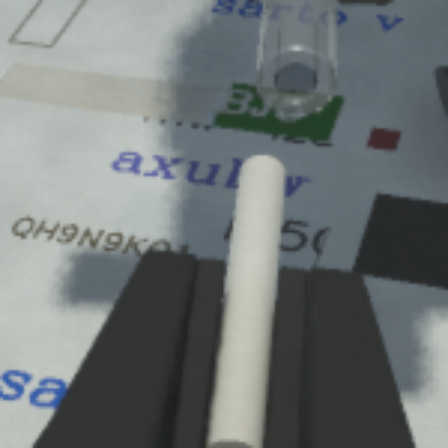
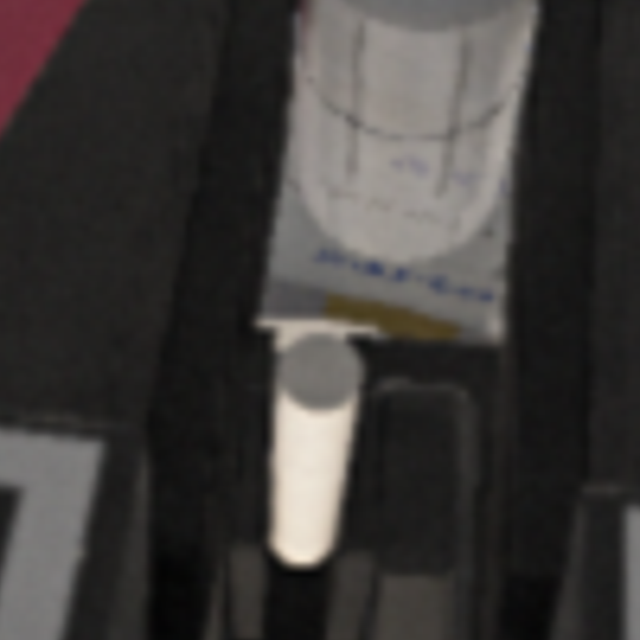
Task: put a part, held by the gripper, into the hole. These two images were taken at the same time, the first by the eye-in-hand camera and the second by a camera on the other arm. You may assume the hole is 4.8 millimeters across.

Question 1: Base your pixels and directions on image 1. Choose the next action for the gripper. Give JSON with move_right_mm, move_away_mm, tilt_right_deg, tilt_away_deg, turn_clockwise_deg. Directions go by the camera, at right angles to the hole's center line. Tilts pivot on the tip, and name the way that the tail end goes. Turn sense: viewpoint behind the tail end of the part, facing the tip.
{"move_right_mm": 2.9, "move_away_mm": 2.7, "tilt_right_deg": 1, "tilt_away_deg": -1, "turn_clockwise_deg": 0}
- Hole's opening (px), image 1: (296, 83)
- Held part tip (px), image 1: (262, 173)
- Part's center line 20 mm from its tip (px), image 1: (247, 315)
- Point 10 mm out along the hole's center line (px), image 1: (294, 131)
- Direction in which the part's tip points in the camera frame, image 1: [0.10, -0.65, 0.76]
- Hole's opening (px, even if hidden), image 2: (398, 168)
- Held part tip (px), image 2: (320, 372)
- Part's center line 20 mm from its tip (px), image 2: (308, 469)
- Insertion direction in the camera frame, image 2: [0.02, -0.49, -0.87]
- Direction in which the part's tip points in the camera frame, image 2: [0.04, -0.47, -0.88]
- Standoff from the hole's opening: 22.0 mm
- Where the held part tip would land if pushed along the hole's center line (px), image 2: (328, 217)
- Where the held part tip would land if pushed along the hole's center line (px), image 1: (271, 61)

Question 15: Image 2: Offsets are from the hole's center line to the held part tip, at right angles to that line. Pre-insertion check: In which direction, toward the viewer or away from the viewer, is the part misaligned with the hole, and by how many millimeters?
Toward the viewer, 2.7 mm

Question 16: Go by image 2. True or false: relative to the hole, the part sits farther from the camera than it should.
False
